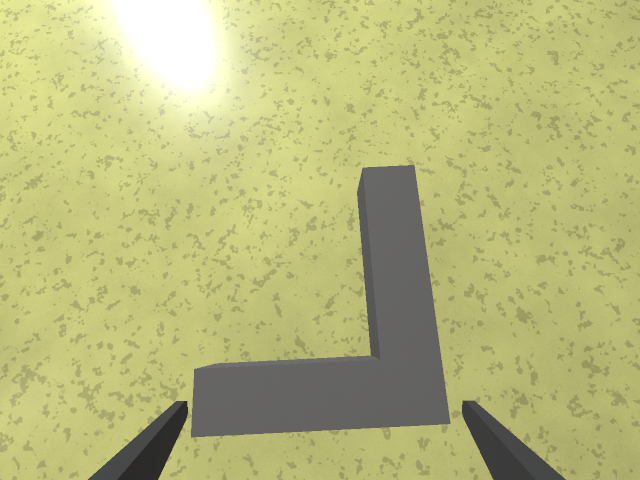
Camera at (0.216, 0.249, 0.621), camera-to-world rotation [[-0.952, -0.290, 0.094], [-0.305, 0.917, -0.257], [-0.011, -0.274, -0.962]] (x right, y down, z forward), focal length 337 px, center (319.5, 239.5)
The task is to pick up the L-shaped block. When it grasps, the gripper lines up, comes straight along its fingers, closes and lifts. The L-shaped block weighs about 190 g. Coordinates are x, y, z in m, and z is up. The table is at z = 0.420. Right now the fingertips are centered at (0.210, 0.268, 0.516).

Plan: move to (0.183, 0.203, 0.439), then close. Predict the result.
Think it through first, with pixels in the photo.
Open fingertips: (335, 272) and (478, 271)
Their height above the table: 0.019 m
Way in: clear.
The fingers overlap it by 0.017 m from their tips.
Width at the pads: 0.028 m
Once gripped, the pads press on it head-on.
Weight: about 190 g
Center of mass: (355, 327)
The pads can hold that.
Answer: It's held firmly, and lifts cleanly.

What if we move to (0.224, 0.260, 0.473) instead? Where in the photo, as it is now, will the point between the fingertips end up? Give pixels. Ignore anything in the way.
(298, 355)

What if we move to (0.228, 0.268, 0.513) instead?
(266, 383)

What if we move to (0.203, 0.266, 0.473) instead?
(341, 385)

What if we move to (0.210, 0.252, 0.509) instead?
(339, 349)

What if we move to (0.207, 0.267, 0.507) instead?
(333, 401)

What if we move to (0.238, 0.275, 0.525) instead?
(213, 405)
